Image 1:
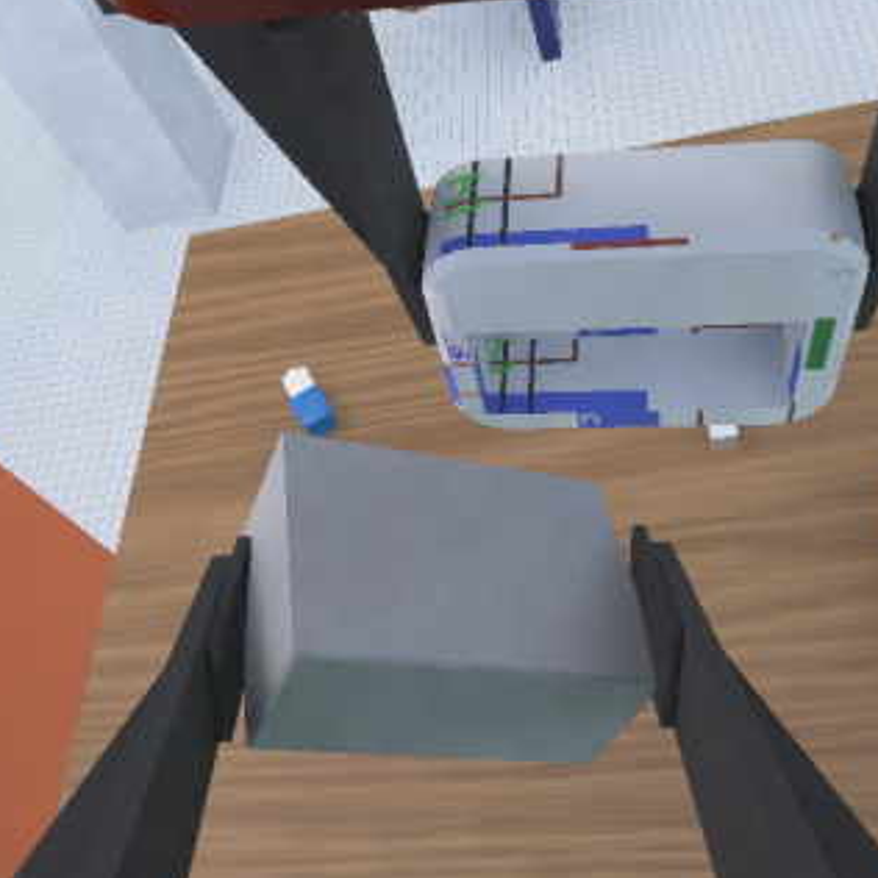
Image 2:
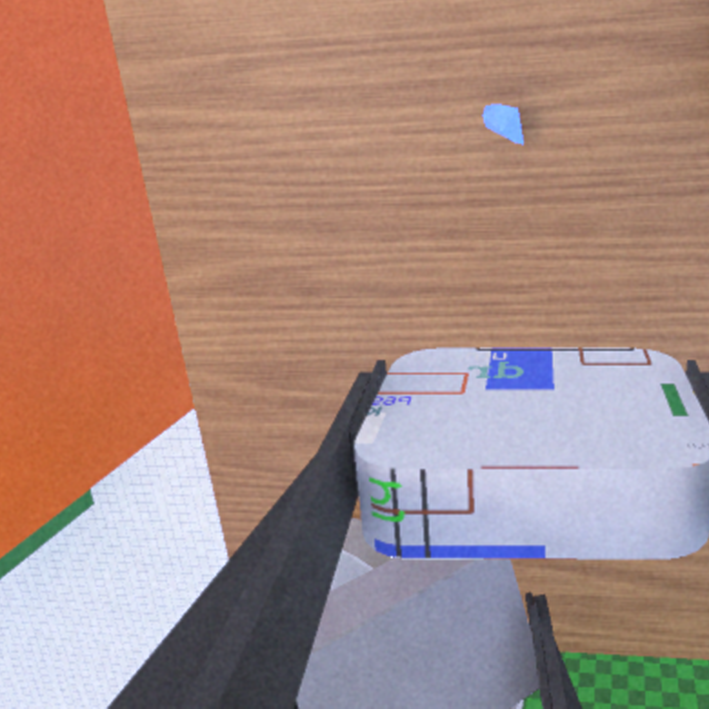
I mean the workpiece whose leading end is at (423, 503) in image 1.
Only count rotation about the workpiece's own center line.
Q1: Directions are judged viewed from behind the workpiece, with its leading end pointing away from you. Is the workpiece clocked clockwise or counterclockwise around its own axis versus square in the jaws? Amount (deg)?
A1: Clockwise, 22°

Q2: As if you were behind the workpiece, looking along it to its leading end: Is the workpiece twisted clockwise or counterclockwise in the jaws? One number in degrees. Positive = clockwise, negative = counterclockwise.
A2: +22

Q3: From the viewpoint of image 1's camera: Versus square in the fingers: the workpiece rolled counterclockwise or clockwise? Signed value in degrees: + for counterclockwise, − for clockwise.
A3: -22

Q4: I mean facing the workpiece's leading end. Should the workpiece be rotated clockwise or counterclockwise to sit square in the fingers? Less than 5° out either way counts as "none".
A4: Clockwise

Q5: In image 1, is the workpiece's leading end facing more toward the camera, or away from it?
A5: Away
